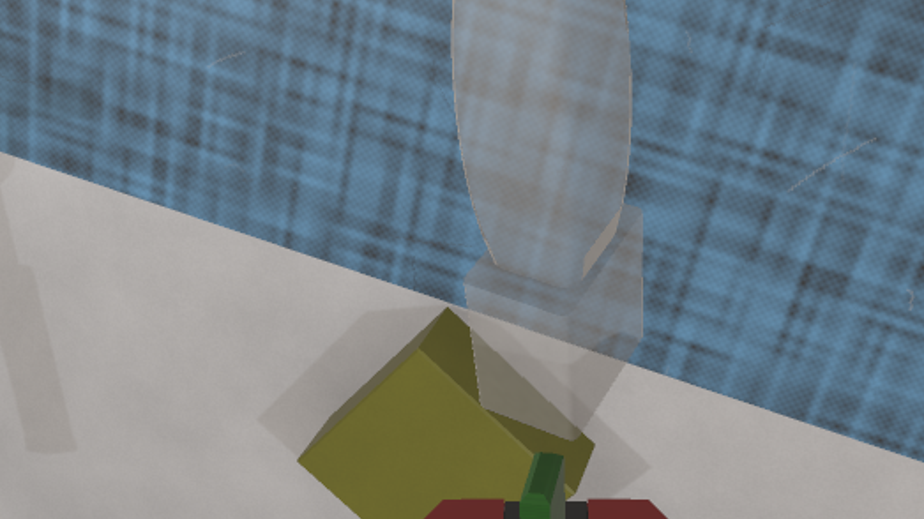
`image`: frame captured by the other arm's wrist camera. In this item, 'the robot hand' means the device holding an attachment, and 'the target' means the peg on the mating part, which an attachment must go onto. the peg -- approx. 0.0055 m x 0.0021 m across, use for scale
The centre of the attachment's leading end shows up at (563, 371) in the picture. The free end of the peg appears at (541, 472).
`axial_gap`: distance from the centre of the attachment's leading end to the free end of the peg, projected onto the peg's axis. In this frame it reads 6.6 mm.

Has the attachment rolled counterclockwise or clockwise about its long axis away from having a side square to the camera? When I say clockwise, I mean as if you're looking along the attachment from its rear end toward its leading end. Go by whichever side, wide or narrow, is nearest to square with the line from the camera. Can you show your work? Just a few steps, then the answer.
Across its leading end, its midline runs from (517, 354) to (612, 388)
Square to the camera, that would run from (510, 374) to (617, 367)
So it's rolled about 30° clockwise
Answer: clockwise
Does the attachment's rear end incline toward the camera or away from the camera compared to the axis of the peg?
toward
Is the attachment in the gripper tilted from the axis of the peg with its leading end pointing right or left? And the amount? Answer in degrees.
right, 2°
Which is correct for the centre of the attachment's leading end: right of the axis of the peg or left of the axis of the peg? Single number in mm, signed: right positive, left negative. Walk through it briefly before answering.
Leading end at (563, 371), peg at (541, 472)
Gap along the axis ≈ 6.6 mm
Pushed straight on, it lands at (565, 452)
Its miss has a component of 24.5 px right
Scale that way ≈ 14.6 px/mm
Offset = 24.5 / 14.6 = 1.7 mm
Answer: 1.7
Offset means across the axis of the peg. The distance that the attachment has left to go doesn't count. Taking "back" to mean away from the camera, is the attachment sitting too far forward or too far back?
too far back
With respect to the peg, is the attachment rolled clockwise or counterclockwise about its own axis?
clockwise
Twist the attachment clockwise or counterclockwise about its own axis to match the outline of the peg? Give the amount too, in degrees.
counterclockwise, 19°
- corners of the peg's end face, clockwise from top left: (540, 452), (555, 453), (543, 494), (528, 492)
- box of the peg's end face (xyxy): [528, 452, 555, 494]
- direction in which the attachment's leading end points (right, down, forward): [0.06, 0.76, 0.65]
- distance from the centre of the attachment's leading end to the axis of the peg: 2.8 mm
